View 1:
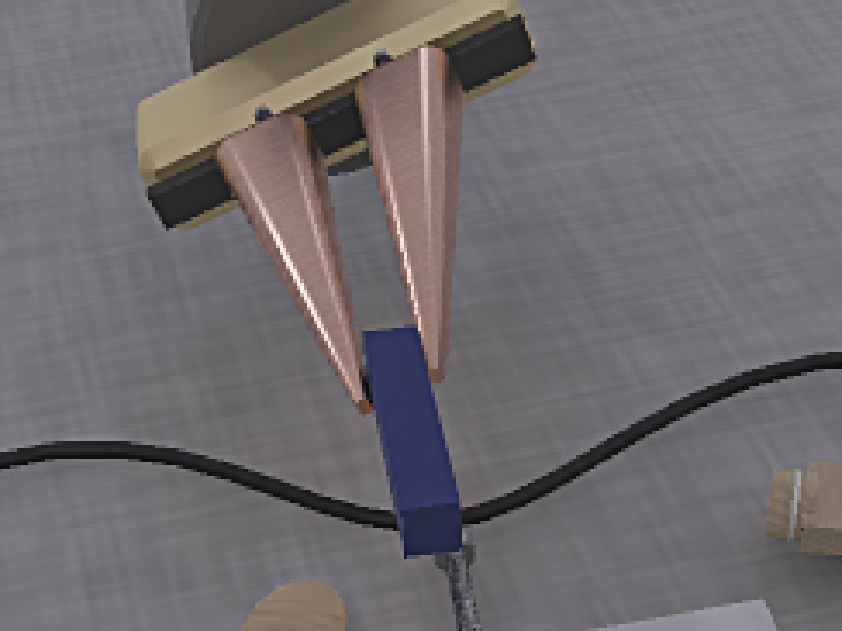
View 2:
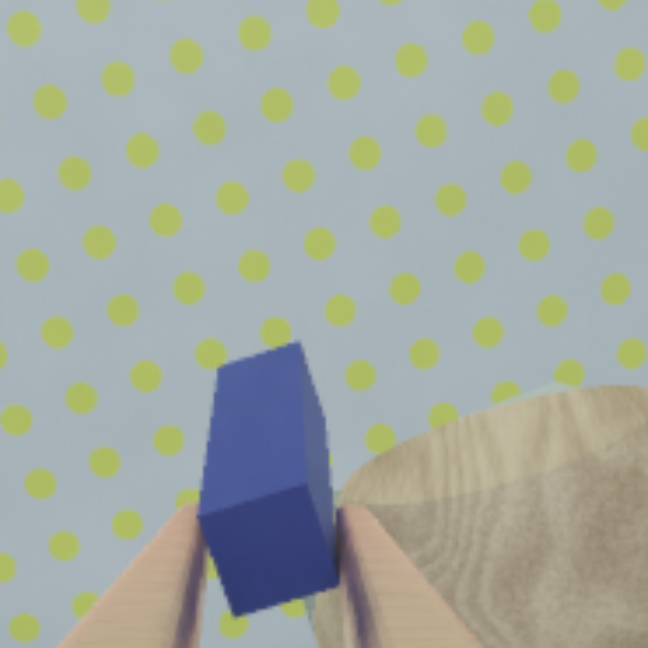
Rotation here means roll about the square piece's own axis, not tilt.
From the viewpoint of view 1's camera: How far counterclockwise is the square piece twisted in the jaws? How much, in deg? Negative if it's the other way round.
-19

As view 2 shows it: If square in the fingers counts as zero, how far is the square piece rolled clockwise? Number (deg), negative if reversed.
-19

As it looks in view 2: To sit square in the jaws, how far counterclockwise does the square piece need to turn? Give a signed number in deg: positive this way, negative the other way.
-19

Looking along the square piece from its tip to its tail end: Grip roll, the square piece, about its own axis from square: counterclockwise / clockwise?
clockwise
